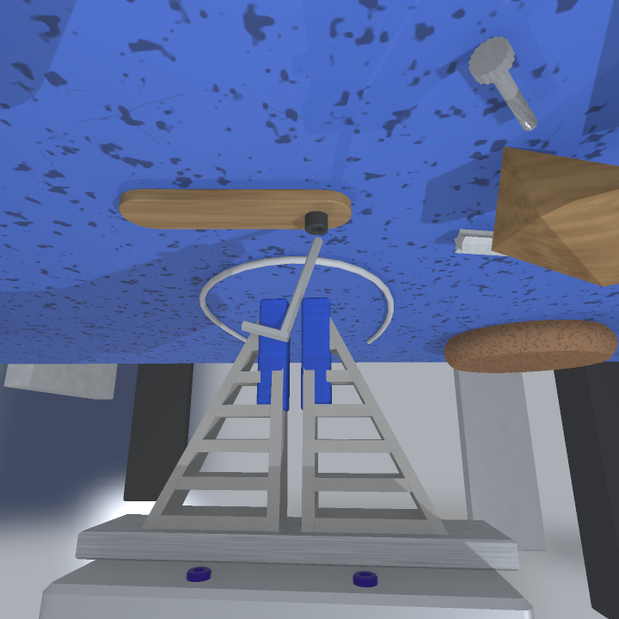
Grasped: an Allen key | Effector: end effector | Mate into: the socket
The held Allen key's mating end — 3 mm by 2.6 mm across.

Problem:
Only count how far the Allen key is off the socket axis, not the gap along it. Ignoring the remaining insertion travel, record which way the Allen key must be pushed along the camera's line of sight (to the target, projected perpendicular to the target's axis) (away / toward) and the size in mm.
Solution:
Toward, 2.4 mm
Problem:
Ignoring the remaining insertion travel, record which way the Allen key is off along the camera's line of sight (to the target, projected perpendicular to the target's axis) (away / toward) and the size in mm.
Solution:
Away, 2.4 mm
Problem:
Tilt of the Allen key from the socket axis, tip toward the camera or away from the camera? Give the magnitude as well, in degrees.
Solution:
11 degrees away
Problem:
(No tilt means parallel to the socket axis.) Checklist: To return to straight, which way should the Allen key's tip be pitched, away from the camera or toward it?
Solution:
The tip should be pitched 11° toward the camera.
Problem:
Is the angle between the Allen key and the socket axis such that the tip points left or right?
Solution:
right
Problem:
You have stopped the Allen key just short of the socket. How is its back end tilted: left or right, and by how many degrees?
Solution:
Left, 17°
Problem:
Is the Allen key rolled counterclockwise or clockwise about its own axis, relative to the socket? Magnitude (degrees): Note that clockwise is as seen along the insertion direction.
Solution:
Hard to tell from this view: somewhere between 6 degrees clockwise and 42 degrees counterclockwise. A closer look or another angle would help.
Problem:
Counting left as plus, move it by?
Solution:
0.7 mm
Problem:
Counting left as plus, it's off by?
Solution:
-0.7 mm
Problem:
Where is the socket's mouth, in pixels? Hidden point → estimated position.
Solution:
(316, 230)
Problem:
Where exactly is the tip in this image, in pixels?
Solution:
(318, 239)
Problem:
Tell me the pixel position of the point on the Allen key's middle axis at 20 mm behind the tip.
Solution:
(298, 293)
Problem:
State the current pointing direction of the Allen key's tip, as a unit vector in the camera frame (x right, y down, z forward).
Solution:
[0.30, -0.85, 0.43]
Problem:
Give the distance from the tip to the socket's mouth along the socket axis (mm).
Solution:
1.9
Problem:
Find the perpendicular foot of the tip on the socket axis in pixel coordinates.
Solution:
(316, 236)
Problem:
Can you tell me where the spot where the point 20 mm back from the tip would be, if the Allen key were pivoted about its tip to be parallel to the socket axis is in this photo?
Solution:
(319, 301)
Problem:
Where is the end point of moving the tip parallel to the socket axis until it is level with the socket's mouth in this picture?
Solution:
(318, 234)
